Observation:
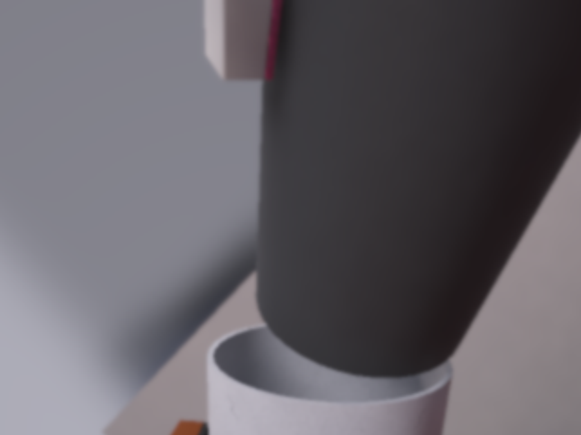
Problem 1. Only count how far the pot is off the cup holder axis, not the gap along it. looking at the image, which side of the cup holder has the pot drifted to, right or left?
right
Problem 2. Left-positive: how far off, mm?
-7 mm
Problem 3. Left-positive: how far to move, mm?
7 mm
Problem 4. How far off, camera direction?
3 mm too far from the camera.
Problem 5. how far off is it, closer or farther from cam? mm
farther, 3 mm
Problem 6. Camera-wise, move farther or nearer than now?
Nearer
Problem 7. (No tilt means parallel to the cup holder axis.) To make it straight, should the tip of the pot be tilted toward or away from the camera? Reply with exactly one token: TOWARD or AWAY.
TOWARD
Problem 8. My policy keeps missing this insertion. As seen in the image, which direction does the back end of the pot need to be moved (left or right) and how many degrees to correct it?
Left, 8 degrees
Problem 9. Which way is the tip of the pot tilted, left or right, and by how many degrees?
Left, 8 degrees
